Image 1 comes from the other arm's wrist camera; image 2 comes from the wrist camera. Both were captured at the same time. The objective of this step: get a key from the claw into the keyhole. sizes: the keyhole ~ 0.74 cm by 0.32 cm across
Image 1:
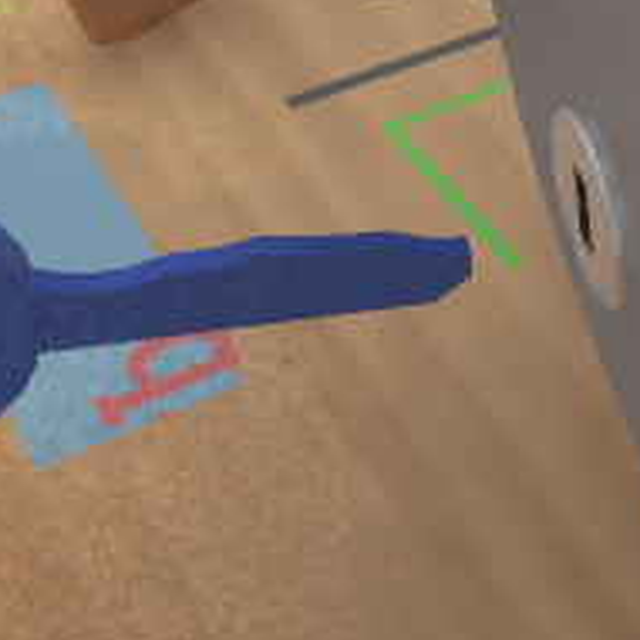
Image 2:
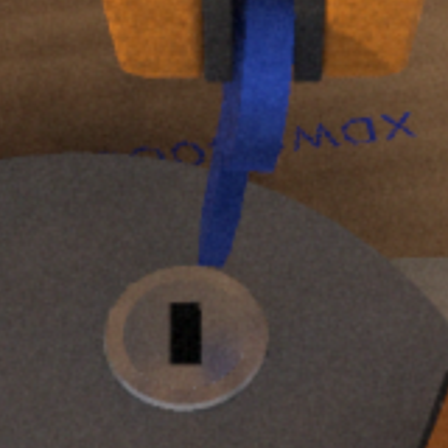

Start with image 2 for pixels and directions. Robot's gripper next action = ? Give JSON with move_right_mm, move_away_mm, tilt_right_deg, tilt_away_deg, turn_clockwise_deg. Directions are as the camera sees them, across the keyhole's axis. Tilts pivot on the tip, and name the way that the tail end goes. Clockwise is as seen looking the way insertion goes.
{"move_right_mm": -3.0, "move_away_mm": -3.5, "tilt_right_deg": -6, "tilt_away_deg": 7, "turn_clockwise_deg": -2}
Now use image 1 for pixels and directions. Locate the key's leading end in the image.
[469, 255]
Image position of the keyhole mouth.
[583, 210]
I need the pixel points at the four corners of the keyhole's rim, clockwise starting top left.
[573, 162], [586, 183], [593, 257], [581, 235]
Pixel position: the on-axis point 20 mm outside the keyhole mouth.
[335, 279]
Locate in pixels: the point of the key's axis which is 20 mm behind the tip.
[209, 286]
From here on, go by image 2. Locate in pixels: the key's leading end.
[211, 257]
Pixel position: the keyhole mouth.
[185, 333]
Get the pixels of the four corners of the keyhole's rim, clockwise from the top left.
[169, 302], [200, 301], [201, 365], [170, 366]
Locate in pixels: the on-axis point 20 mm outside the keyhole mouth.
[178, 230]
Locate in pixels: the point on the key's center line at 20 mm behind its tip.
[230, 165]
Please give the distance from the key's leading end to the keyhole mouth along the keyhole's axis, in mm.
9 mm
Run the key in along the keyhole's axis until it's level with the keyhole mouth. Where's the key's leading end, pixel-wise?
[213, 302]
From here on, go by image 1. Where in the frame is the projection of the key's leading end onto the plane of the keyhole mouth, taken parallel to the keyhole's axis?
[576, 225]
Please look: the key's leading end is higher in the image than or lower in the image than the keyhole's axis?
lower
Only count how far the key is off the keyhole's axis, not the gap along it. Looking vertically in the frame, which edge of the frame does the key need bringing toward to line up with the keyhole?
The top edge
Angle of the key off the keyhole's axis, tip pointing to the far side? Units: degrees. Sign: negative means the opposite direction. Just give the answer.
-1
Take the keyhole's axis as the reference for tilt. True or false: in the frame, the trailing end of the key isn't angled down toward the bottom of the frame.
True
